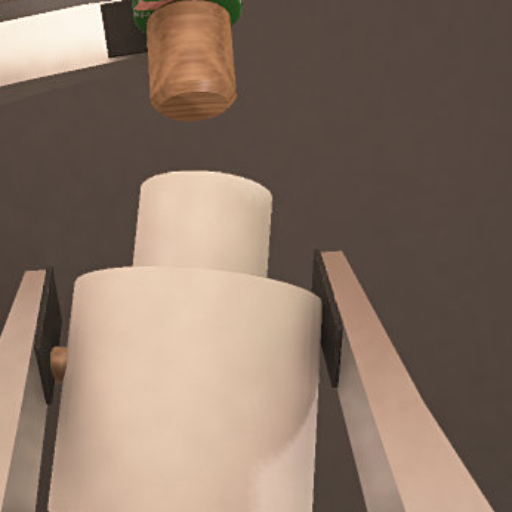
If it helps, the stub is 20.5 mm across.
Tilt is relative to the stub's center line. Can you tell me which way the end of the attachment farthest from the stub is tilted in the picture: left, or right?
Left
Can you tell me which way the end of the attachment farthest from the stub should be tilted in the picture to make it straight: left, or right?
Right
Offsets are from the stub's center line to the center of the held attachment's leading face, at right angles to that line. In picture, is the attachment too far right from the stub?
Yes
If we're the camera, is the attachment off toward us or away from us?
toward us
